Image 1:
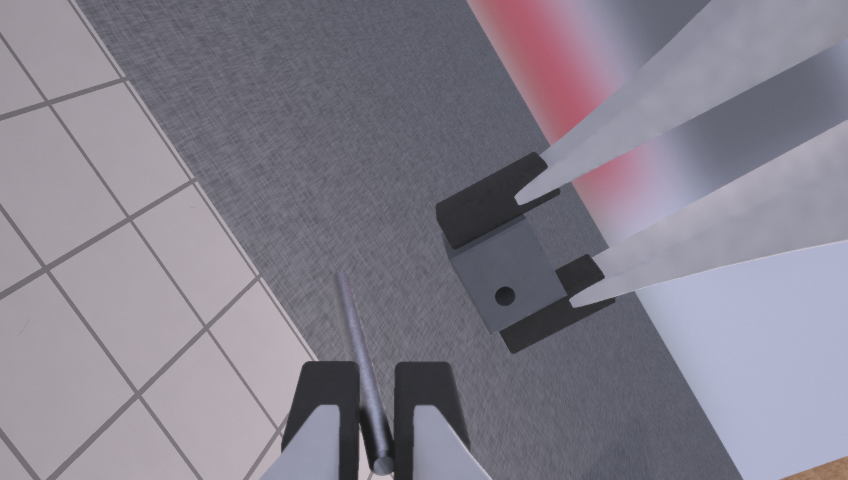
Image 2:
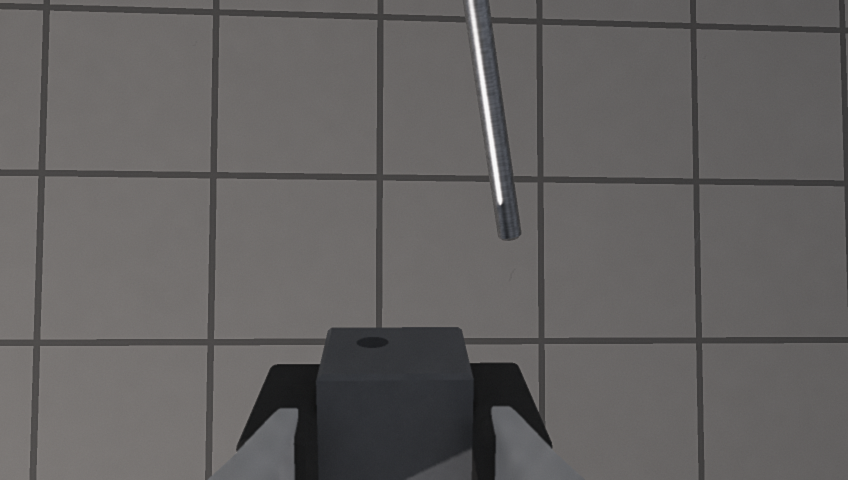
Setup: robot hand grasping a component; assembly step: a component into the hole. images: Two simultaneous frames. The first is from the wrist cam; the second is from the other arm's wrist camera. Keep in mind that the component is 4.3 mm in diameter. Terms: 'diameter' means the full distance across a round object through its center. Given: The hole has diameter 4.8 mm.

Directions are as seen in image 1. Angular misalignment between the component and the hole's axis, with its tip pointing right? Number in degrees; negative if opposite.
-7
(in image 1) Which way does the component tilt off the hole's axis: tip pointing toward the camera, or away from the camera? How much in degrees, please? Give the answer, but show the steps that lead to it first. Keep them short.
Tip at [339, 279]
50 mm back along its center line: [367, 393]
If it were straight, that would be at [322, 361]
The difference has a component of 41.1 px away from the camera
At about 5.77 px/mm, that's 41.1 / 5.77 = 7.1 mm
Its rear end leans asin(7.1 / 50) = 8° that way, so its tip points toward the camera
So: toward, 8 degrees
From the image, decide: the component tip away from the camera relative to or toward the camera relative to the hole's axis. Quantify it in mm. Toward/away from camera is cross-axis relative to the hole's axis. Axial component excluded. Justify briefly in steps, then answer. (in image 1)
Image 1: tip at [339, 279], hole at [505, 296]
Image 2: tip at [510, 238], hole at [372, 342]
Let g be the gap along the axis, d the offset away from image 1's camera, and s the offset to the right in image 1
s ≈ -36.4 mm
In image 1 it looks -18.9 mm out along the axis: 0.31 g + 0.91 d + 0.28 s = -18.9
In image 2 it looks 18.4 mm out along the axis: 0.94 g + 0.13 d - 0.32 s = 18.4
Solving: g = 8.9 mm, d = -12.6 mm
So: toward, 12.6 mm
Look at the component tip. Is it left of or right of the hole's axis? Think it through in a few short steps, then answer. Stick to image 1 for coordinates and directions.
Tip at [339, 279], hole at [505, 296]
Gap along the axis ≈ 8.9 mm
Pushed straight in, it lands at [341, 269]
Its miss has a component of 157.0 px left
Scale that way ≈ 4.32 px/mm
Offset = 157.0 / 4.32 = 36.3 mm
So: left
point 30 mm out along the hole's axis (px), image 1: [525, 339]
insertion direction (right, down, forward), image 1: [-0.04, -0.22, 0.97]
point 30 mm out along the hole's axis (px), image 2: [370, 140]
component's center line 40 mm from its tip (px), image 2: [477, 13]
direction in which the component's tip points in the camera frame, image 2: [0.17, 0.94, 0.29]
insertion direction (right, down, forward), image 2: [-0.01, 0.97, 0.23]
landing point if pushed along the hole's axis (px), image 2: [508, 285]
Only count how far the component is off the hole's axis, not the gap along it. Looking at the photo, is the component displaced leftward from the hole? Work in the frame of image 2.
No
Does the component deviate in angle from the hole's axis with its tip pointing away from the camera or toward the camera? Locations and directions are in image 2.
away
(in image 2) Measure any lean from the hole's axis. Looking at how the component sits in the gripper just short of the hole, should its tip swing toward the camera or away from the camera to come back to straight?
Its tip should swing 4° toward the camera.
